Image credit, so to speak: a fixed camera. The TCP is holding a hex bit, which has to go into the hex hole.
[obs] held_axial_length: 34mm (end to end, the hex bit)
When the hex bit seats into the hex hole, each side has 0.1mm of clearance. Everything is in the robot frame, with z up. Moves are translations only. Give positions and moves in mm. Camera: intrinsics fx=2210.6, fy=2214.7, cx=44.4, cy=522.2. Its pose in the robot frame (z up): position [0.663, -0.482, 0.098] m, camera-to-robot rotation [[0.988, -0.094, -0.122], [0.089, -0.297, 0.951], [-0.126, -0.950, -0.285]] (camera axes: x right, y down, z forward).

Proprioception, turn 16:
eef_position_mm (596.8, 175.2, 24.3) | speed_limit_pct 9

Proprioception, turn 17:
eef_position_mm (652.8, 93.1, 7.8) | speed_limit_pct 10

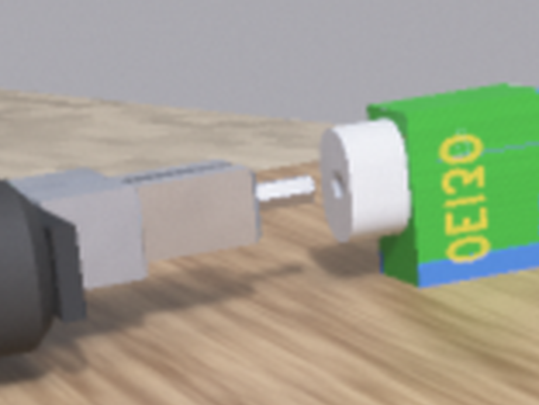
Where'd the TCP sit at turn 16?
(596.8, 175.2, 24.3)
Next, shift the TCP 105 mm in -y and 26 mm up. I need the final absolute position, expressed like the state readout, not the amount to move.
(652.8, -11.9, 33.8)
